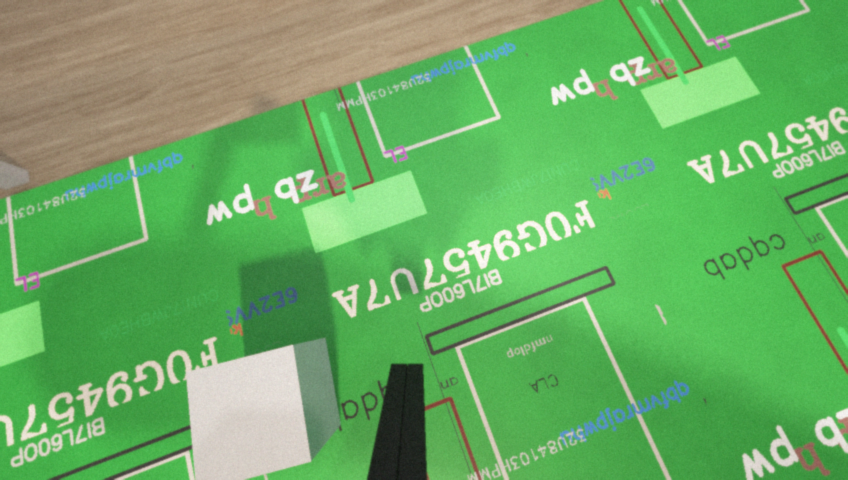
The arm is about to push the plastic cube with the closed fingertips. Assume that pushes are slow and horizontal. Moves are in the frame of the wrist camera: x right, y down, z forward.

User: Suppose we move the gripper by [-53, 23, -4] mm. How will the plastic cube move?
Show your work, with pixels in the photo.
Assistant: The push goes from [407, 372] to [286, 428].
In the photo, it goes mostly left.
The center of mass is at [272, 401]. Projected to the push's height, it's at [255, 410].
The push's line passes below the center of mass.
Pushing left, below the center of mass, turns it clockwise.
Answer: It slides, and turns clockwise by about 25° (seen from above).
